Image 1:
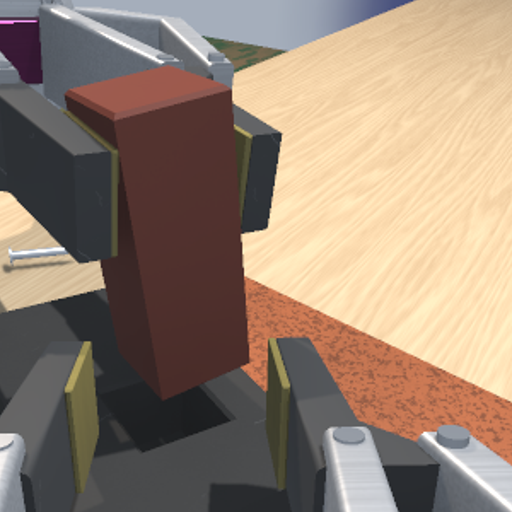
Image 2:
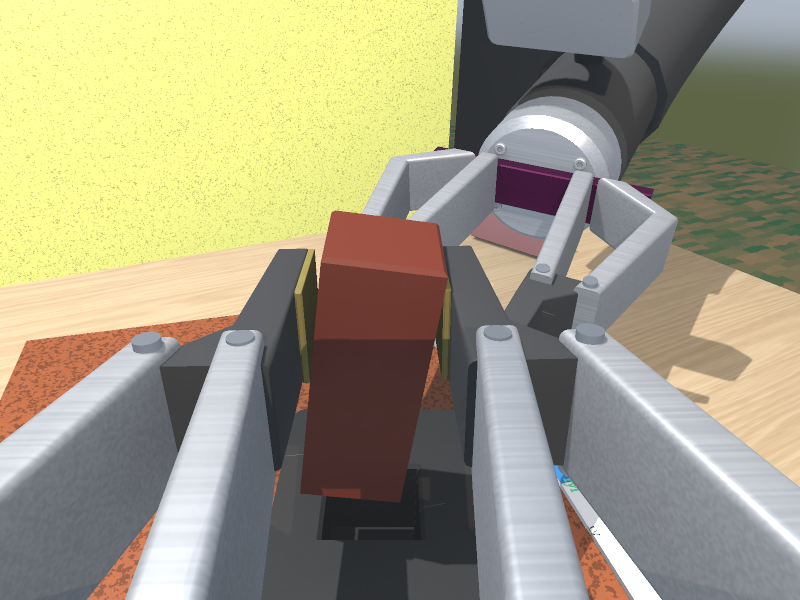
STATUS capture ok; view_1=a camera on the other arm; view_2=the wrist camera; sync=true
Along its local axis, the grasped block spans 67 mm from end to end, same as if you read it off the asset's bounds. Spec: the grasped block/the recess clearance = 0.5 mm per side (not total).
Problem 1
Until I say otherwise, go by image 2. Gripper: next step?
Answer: Swing the grasped block's top 6.6° left and 4.4° away from the camera, pivoting on its bottom. Shift the grasped block 5.4 mm right. Then guide it straight in.
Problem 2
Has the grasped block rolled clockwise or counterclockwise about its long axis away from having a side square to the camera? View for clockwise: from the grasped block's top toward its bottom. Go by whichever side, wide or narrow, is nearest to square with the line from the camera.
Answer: Counterclockwise
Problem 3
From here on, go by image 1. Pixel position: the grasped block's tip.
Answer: x=183, y=360
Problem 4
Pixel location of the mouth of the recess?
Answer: x=164, y=404
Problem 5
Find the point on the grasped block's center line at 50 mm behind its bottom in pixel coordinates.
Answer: x=156, y=171
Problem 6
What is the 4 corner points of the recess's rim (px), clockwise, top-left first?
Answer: x=100, y=391, x=183, y=365, x=231, y=417, x=142, y=449
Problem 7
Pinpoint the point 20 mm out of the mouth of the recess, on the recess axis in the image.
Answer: x=164, y=342
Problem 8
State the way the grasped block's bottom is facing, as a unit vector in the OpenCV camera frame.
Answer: [0.10, 0.78, 0.62]
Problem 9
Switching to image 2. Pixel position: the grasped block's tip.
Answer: x=352, y=463
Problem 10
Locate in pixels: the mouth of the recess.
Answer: x=372, y=498
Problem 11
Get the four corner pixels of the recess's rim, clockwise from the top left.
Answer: x=329, y=465, x=416, y=466, x=421, y=536, x=321, y=536
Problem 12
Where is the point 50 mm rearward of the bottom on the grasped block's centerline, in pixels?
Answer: x=375, y=306
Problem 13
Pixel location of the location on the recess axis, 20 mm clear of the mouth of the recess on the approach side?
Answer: x=372, y=442
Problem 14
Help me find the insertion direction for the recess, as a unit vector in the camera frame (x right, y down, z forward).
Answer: [-0.02, 0.89, 0.45]
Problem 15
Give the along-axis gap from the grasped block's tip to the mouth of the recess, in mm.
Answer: 12.9 mm
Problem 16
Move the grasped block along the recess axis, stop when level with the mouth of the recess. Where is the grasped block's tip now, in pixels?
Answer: x=353, y=498
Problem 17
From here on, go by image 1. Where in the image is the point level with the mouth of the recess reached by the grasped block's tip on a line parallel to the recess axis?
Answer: x=182, y=398
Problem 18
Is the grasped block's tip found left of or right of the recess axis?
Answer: Right
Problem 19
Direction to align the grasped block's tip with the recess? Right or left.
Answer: Left
